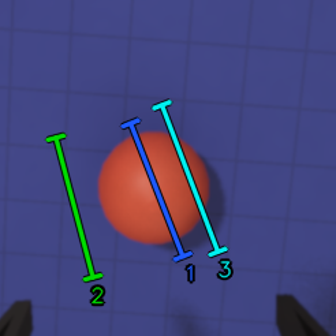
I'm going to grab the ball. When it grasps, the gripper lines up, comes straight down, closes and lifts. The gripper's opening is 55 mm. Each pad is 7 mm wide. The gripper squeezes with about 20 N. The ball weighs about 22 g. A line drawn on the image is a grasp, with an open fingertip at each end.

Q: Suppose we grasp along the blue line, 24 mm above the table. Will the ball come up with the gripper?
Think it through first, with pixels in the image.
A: Open fingertips: (130, 123) and (182, 256)
Way in: clear.
The fingers overlap it by 18 mm from their tips.
Width at the pads: 39 mm
Once gripped, the pads press on it about 10° from head-on.
Weight: about 22 g
Center of mass: (153, 187), 1 mm horizontally from the middle of where it's gripped
The pads can hold that.
Answer: Yes
